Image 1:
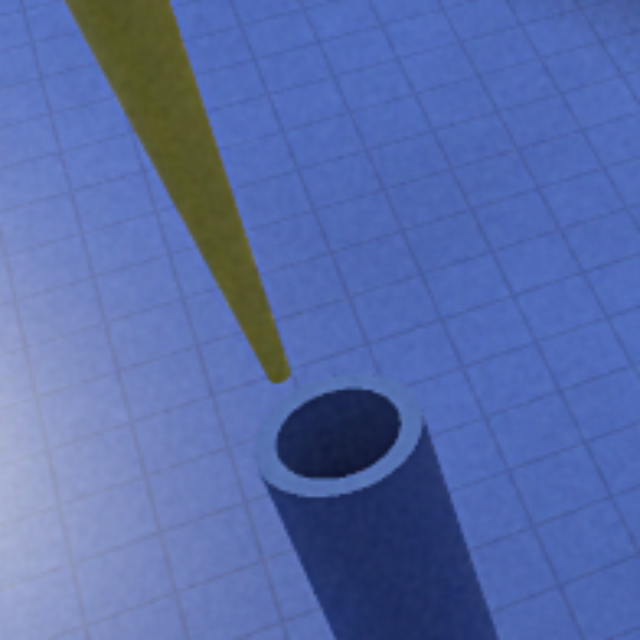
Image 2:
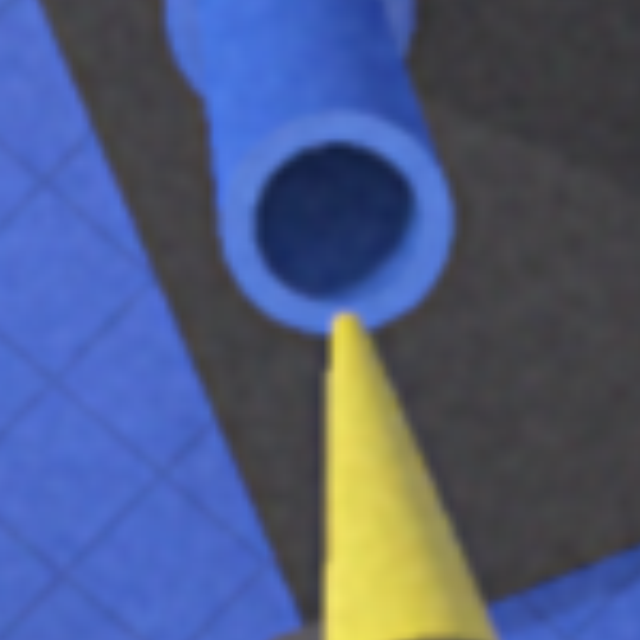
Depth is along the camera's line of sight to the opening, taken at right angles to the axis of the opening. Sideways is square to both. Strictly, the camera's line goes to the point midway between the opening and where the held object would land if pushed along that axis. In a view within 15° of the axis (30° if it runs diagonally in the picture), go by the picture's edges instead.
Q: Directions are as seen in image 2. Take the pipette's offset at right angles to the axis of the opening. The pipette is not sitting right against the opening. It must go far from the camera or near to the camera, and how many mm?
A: Near to the camera, by 3 mm.
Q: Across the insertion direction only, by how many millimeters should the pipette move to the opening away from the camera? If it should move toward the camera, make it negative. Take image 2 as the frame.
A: -3 mm
